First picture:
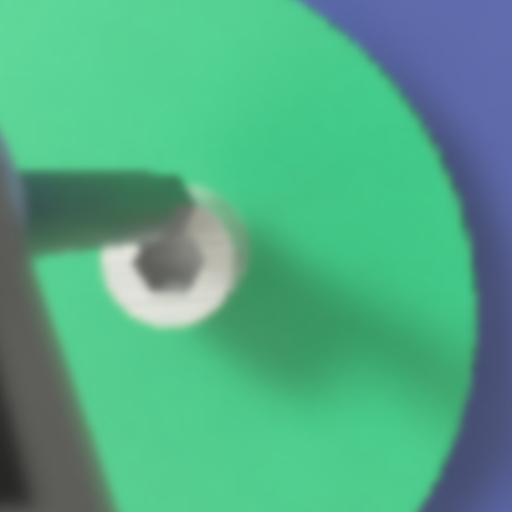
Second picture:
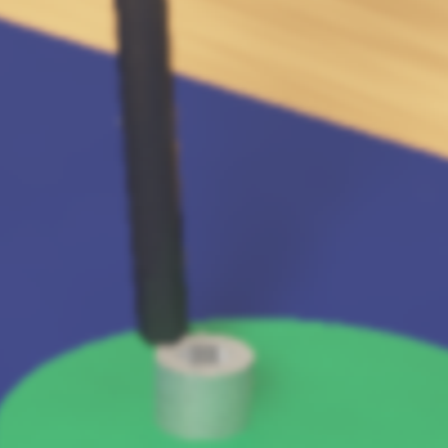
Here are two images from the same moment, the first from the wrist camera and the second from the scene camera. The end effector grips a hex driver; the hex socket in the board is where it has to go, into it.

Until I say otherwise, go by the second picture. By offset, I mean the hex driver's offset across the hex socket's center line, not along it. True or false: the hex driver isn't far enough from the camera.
True

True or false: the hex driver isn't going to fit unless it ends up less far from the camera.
False

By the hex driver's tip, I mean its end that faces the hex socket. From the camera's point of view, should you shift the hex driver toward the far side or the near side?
The far side

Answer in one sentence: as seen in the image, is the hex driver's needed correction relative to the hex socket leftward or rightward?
Its needed correction is rightward.

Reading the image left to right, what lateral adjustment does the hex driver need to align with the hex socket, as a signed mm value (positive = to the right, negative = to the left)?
+5.1 mm

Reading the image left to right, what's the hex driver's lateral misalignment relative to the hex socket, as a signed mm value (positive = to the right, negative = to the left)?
-5.1 mm

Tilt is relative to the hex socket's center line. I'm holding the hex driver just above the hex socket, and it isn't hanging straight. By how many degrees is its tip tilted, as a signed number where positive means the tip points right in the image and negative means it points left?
5°

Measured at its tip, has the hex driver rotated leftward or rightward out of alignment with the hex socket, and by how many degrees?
Rightward, 5°

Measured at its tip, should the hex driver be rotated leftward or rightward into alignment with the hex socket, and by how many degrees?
Leftward, 5°

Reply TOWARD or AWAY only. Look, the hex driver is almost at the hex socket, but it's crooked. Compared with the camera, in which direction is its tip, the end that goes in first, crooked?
AWAY

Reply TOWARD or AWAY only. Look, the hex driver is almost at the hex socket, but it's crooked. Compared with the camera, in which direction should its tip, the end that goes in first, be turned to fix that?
TOWARD
